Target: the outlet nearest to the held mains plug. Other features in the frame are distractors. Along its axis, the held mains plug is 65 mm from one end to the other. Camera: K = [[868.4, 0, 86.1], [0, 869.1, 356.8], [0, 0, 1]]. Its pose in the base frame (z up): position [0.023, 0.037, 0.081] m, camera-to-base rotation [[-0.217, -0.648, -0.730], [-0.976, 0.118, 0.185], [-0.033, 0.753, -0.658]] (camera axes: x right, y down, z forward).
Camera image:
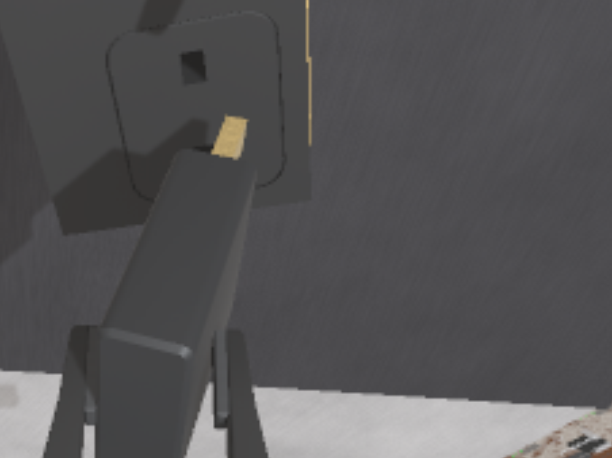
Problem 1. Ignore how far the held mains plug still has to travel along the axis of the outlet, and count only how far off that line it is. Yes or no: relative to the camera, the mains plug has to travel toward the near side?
Yes
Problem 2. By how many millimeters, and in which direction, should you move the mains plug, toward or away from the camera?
6.8 mm toward the camera
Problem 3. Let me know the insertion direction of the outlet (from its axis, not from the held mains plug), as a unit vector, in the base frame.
[0.00, 0.00, -1.00]
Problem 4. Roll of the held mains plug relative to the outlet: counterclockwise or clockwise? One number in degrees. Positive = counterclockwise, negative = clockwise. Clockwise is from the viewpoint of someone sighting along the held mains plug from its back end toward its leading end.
-12
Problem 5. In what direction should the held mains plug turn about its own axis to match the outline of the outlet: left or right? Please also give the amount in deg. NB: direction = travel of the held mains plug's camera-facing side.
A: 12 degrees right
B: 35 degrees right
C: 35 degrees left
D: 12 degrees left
D
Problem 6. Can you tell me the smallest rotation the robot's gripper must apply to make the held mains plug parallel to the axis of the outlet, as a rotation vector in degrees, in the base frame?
[16, -3, 0]
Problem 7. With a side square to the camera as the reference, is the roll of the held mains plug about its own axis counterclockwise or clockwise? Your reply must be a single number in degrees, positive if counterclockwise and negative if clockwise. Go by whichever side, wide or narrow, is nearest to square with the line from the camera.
9
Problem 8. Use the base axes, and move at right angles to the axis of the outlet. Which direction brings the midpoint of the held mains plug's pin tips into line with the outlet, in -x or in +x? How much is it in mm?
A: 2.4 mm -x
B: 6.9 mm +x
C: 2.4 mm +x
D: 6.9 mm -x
B
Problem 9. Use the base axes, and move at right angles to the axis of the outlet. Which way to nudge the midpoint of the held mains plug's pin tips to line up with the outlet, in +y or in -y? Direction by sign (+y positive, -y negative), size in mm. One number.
4.3
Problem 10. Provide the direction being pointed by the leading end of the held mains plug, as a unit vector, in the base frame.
[-0.06, -0.28, -0.96]
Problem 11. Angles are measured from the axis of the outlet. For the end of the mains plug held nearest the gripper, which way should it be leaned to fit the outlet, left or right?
right
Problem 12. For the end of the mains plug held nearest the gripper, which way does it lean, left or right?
left
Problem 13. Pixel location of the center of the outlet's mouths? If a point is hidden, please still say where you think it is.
(199, 115)
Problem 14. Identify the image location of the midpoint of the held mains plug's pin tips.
(228, 176)
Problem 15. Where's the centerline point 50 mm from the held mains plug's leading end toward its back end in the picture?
(162, 354)
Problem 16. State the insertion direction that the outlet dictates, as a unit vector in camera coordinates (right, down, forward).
[0.03, -0.75, 0.66]
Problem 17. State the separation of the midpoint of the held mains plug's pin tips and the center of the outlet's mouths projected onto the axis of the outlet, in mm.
12.6 mm
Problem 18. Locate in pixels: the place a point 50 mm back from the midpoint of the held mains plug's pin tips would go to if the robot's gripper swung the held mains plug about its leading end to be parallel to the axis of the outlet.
(250, 365)
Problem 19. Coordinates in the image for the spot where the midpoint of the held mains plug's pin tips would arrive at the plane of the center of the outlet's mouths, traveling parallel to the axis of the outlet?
(223, 140)
